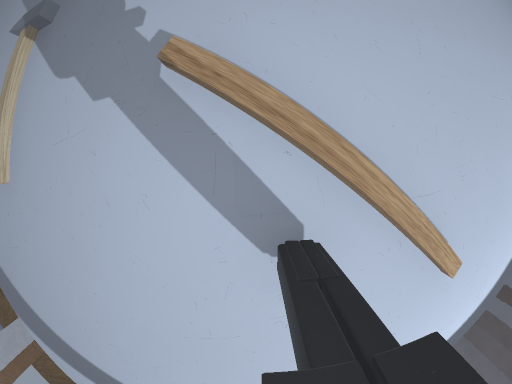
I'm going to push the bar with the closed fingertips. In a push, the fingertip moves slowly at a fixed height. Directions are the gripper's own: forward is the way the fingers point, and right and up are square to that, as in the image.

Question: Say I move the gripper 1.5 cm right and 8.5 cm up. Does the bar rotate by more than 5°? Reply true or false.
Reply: true

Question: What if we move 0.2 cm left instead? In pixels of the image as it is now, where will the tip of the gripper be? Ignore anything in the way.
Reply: (295, 256)

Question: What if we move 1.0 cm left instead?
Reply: (280, 257)
